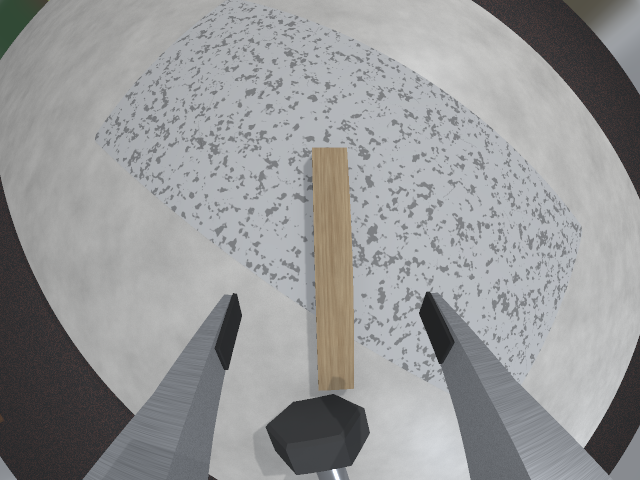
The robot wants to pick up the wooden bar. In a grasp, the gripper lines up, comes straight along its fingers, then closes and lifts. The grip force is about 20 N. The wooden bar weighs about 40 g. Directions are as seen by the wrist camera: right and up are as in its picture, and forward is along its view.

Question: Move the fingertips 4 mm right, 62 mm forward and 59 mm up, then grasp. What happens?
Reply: The fingers miss it, and close on air.

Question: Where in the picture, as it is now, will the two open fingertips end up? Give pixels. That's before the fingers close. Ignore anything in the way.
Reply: [270, 199] and [395, 201]
